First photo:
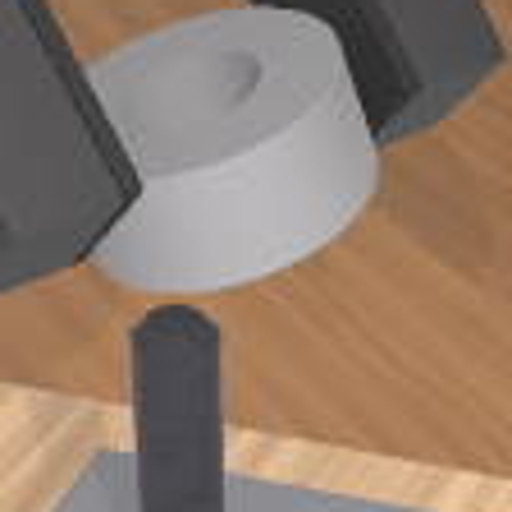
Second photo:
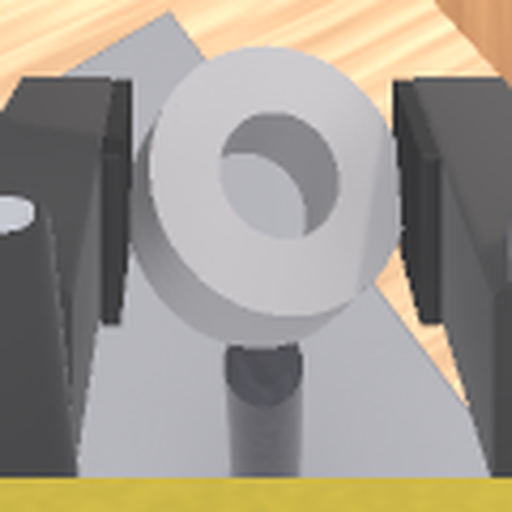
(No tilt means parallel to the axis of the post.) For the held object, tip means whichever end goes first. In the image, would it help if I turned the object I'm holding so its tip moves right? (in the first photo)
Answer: No
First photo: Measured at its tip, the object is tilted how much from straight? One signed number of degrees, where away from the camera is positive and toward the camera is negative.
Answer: +3°
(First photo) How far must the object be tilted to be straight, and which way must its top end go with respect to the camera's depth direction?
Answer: 3 degrees, top end away from the camera
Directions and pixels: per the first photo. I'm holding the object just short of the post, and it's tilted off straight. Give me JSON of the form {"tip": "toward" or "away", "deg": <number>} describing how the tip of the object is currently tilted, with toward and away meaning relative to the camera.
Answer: {"tip": "away", "deg": 3}
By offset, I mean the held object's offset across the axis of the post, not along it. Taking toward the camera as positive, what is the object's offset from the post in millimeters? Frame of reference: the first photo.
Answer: 5.3 mm
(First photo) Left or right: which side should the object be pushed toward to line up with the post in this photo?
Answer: left
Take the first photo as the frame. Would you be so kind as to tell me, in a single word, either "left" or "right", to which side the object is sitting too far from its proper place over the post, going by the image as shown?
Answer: right
